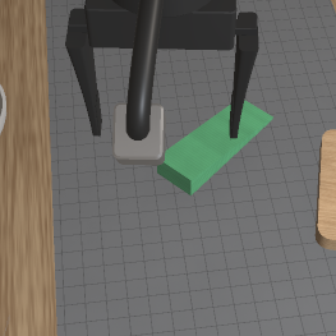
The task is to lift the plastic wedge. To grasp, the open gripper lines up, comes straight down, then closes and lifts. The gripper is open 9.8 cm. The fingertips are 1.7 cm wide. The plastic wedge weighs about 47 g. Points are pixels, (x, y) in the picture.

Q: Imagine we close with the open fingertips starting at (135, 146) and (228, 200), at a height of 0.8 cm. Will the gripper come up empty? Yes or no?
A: No
